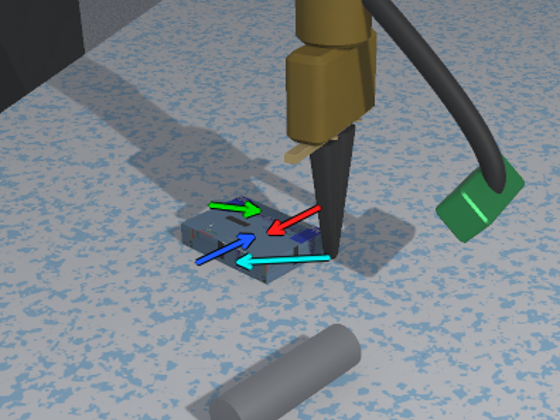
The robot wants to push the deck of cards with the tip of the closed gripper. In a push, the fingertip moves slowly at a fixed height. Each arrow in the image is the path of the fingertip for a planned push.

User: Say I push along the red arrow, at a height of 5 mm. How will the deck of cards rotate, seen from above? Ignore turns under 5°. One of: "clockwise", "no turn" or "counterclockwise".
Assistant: no turn
